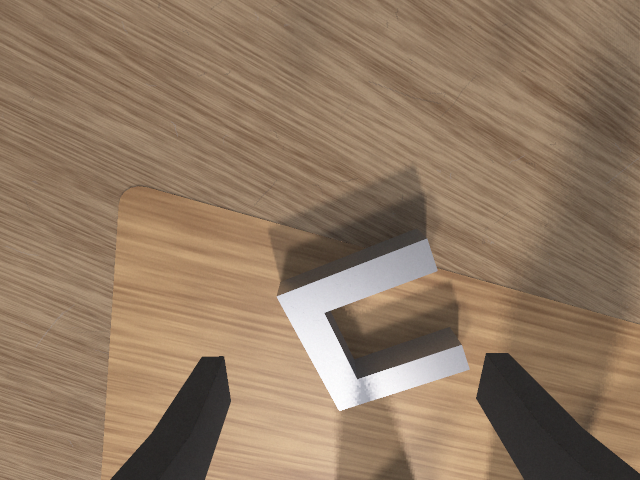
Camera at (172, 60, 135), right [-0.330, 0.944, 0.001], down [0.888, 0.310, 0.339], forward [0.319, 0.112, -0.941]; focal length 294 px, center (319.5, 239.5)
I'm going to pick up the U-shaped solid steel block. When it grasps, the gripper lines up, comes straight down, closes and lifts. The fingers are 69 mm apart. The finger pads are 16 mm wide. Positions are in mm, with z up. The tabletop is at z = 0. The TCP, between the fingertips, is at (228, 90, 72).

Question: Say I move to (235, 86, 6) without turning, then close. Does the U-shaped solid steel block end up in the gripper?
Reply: No
